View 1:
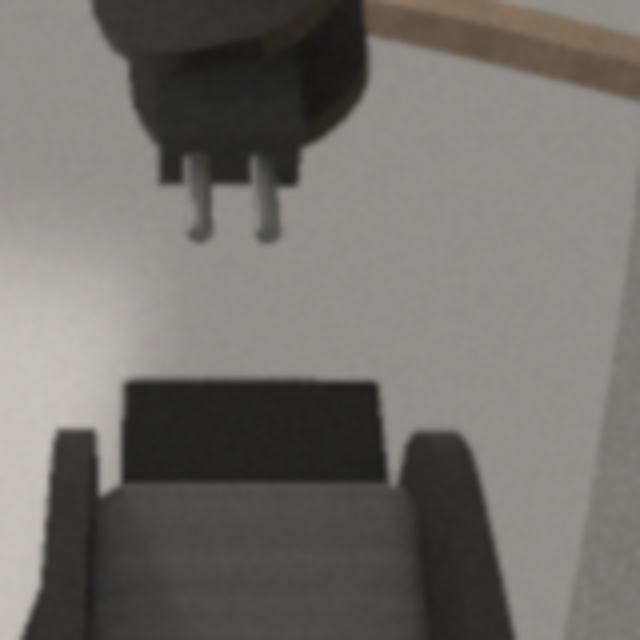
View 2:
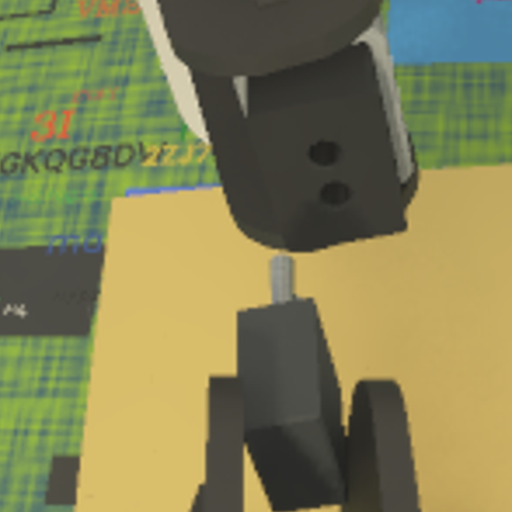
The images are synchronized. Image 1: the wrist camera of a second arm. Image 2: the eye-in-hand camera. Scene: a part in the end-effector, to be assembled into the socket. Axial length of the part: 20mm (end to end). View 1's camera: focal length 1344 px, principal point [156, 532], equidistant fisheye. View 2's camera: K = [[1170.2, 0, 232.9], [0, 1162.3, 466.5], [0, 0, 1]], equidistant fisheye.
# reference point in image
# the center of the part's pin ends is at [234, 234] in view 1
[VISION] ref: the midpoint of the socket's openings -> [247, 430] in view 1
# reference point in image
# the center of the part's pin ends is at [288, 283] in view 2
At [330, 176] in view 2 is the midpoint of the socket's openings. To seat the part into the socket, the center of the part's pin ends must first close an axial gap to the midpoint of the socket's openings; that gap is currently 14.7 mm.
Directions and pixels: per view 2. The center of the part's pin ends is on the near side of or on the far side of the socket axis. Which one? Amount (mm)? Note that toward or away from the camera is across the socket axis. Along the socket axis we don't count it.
0.1 mm to the far side
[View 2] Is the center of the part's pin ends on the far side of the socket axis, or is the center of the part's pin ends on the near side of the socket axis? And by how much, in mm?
0.1 mm to the far side
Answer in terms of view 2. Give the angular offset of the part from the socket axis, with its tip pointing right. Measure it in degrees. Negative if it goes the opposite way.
0
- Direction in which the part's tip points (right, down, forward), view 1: [0.00, 0.87, -0.50]
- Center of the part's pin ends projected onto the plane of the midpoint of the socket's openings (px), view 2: [284, 179]
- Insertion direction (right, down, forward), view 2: [0.01, -0.79, 0.62]
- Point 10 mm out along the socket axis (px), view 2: [336, 244]
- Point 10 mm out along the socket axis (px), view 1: [241, 319]
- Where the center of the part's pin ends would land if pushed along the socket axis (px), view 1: [241, 394]
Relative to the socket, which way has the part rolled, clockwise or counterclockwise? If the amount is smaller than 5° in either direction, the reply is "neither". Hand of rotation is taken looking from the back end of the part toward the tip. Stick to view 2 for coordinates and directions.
neither
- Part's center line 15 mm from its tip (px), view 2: [293, 415]
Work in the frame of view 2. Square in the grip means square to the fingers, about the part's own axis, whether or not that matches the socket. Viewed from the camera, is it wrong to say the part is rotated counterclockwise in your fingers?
No
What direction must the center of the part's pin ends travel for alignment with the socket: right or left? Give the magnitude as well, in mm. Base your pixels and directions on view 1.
0.3 mm right
